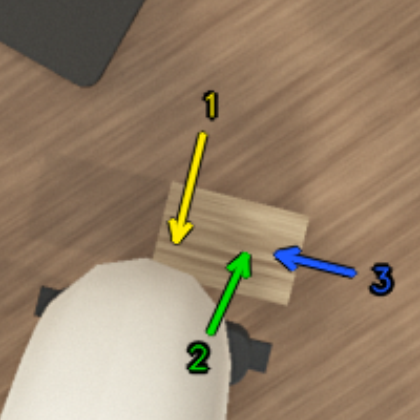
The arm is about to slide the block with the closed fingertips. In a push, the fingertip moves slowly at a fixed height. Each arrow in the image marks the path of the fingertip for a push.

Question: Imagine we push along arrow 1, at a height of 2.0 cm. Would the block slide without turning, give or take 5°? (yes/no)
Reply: no
